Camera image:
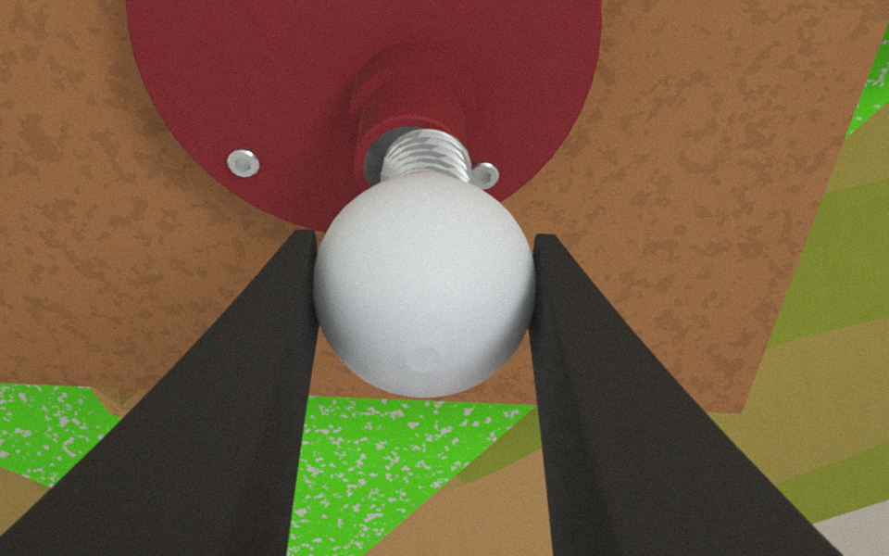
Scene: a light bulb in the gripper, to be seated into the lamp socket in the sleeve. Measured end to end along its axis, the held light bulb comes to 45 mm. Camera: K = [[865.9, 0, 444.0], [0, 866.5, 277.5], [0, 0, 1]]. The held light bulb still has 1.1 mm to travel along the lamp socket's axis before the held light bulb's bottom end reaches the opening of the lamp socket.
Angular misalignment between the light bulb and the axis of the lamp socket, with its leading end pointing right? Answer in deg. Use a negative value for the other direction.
0
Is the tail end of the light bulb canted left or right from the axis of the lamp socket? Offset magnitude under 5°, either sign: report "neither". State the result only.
neither
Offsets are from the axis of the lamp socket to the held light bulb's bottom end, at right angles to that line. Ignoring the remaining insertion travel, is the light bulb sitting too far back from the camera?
No.
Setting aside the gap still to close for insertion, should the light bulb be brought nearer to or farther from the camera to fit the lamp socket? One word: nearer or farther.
farther
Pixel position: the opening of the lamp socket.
(410, 168)
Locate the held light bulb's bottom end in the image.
(426, 166)
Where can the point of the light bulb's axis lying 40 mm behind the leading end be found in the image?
(424, 331)
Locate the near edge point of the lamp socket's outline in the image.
(412, 126)
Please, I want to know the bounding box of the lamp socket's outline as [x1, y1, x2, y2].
[364, 126, 457, 208]
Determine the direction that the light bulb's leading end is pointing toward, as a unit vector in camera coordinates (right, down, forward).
[-0.01, -0.59, 0.81]
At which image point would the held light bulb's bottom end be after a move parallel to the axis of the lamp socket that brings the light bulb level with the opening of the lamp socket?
(426, 163)
